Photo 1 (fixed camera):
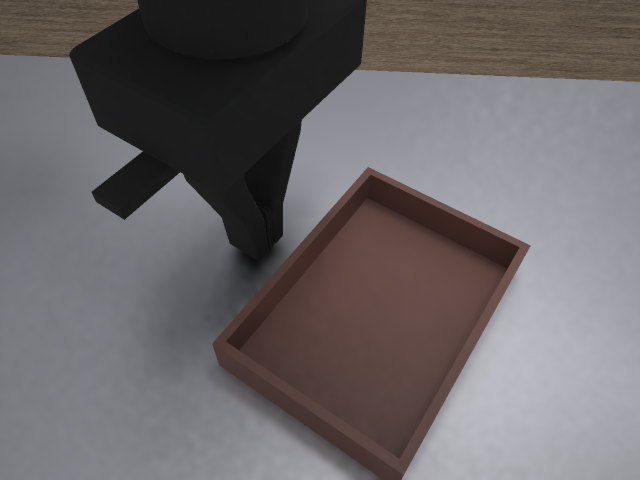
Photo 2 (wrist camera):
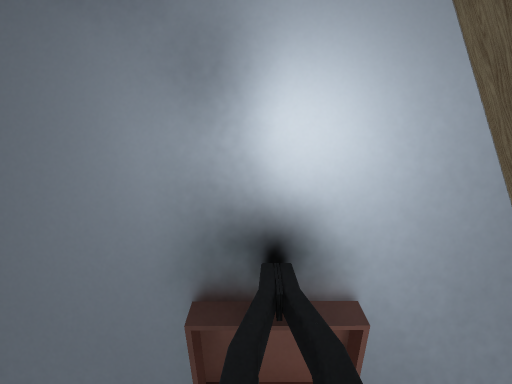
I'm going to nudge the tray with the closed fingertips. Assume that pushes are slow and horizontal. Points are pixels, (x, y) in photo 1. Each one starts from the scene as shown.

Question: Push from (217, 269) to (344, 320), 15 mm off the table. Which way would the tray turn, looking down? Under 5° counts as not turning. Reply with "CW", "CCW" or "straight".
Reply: CCW

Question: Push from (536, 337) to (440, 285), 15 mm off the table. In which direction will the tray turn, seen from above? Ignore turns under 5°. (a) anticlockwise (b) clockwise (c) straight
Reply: a

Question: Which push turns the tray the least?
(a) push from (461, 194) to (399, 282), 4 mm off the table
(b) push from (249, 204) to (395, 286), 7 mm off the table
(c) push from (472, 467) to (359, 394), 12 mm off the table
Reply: (a)

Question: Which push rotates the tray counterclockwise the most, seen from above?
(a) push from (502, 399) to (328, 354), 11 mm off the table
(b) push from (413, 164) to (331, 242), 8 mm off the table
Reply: (b)

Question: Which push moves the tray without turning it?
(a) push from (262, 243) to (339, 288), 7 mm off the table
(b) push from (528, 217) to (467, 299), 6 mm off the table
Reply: (a)

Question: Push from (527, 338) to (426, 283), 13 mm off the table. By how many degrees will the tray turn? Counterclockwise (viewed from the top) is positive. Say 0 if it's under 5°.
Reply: 13

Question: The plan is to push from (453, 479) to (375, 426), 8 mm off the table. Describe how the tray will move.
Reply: It slides, and turns clockwise by about 15° (seen from above).
